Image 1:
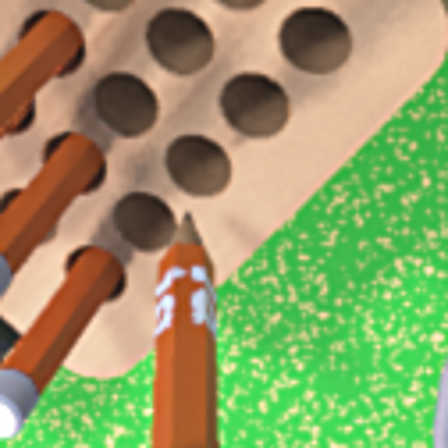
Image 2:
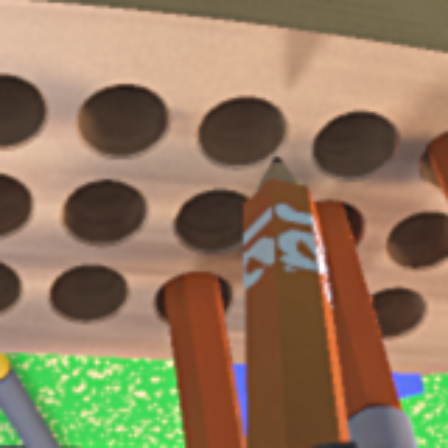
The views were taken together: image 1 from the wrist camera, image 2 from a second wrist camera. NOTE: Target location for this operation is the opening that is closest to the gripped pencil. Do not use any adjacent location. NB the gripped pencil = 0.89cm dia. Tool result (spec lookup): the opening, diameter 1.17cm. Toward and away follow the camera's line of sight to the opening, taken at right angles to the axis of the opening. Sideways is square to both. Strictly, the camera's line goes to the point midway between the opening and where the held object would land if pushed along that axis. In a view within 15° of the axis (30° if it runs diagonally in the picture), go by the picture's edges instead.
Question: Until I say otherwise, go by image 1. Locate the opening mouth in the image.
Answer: [197, 166]

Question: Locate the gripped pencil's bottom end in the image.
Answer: [187, 213]

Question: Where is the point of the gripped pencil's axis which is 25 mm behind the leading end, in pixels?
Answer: [186, 298]

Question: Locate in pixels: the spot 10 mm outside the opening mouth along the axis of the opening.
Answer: [179, 195]

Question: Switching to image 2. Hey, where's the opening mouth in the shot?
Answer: [242, 133]

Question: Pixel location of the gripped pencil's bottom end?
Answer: [276, 159]

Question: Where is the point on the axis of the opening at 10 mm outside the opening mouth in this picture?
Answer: [253, 181]

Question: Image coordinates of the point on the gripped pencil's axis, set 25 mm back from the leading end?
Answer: [284, 249]

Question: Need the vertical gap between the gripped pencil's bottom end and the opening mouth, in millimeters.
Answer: 9.1

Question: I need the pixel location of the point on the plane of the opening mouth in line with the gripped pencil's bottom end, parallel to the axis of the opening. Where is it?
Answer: [266, 117]

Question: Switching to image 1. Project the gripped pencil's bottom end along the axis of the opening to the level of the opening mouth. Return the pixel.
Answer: [203, 187]

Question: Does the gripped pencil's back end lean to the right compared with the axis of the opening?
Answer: Yes

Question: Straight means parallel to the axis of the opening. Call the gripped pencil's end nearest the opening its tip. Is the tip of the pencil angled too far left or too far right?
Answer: Too far left

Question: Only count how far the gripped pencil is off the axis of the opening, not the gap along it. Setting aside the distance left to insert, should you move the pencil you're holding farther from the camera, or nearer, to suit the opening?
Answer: Nearer

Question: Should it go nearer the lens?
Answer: Yes

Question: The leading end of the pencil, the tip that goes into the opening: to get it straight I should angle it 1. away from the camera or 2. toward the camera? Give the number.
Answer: 2

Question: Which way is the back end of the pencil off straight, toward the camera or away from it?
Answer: Toward the camera, by 9°.
